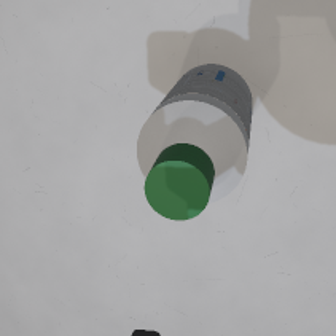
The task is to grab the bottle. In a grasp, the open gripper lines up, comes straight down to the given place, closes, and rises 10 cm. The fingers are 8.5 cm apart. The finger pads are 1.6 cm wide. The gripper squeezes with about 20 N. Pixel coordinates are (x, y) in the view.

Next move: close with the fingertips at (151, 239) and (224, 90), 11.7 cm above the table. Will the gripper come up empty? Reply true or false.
false
